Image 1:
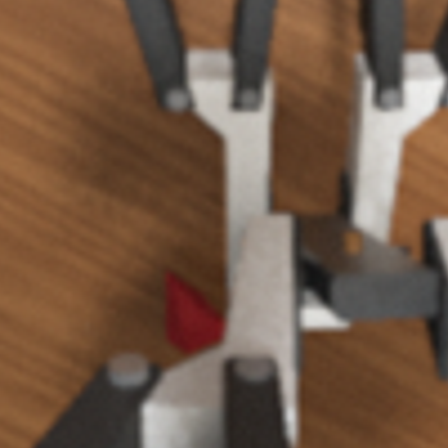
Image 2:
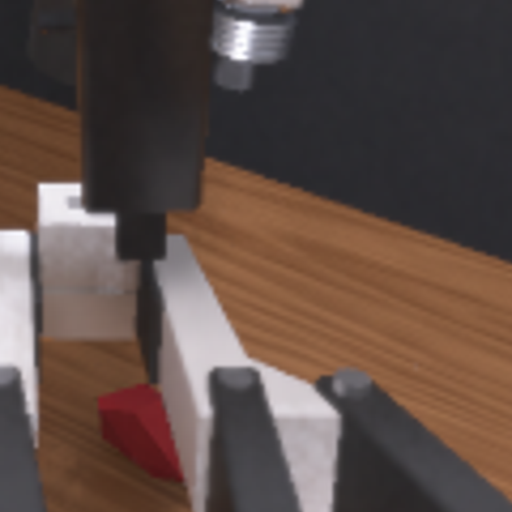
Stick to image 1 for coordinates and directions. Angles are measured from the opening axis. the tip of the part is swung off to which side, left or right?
left
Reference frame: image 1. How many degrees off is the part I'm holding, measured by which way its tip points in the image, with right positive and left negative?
-9°
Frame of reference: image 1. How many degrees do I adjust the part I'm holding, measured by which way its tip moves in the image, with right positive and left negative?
9°
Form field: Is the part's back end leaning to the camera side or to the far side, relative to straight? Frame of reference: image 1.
The back end leans 13° to the camera side.
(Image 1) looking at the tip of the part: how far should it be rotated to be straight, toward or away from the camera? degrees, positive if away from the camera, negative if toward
-13°
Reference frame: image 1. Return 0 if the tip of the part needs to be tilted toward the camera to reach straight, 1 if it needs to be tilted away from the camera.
0
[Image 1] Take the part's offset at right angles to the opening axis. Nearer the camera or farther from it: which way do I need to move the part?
Farther from it.
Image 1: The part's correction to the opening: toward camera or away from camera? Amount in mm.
Away from camera, 21.6 mm.
